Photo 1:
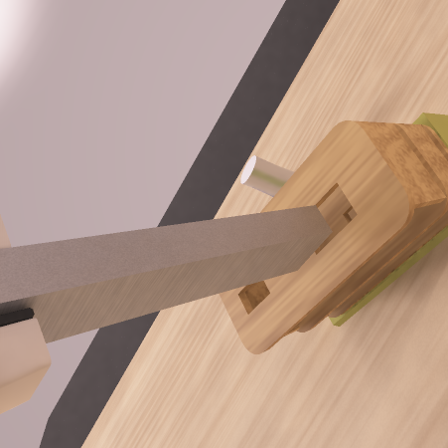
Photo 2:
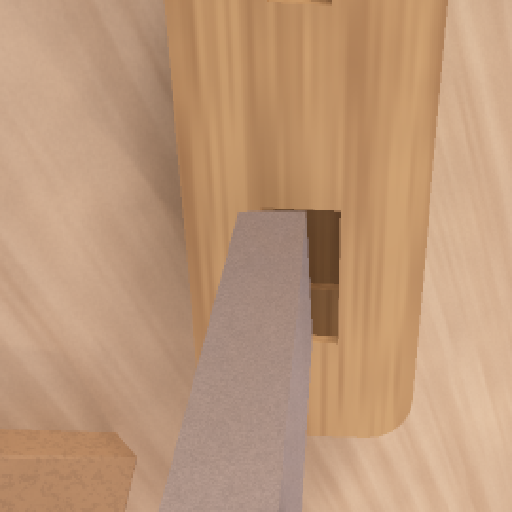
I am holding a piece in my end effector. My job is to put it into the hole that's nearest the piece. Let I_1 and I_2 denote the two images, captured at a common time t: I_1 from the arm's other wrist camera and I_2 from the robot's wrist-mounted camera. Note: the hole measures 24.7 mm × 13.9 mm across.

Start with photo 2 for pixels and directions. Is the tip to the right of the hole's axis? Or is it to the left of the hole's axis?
left
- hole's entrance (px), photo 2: [301, 279]
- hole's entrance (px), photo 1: [326, 219]
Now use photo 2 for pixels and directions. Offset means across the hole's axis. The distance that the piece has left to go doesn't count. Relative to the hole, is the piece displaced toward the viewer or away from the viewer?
Toward the viewer
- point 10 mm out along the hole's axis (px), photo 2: [297, 301]
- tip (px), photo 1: [306, 238]
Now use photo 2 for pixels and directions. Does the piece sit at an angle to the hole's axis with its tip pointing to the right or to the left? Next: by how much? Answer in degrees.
1° left
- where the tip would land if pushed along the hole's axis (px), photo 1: [325, 233]
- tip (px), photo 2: [277, 277]
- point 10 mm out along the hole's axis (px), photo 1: [306, 223]
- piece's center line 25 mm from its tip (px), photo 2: [267, 343]
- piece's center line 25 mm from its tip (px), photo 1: [244, 251]
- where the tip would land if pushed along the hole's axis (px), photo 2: [281, 257]
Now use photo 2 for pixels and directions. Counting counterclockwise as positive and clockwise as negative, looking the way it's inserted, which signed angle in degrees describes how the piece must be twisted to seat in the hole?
-3°
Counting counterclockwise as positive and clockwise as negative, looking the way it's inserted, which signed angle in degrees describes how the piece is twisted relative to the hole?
3°
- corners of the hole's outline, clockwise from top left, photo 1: [336, 182], [357, 214], [316, 254], [298, 223]
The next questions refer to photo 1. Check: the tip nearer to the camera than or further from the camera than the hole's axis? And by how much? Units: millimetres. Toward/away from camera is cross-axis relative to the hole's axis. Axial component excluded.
2.0 mm further
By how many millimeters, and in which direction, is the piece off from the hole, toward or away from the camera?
2.0 mm away from the camera
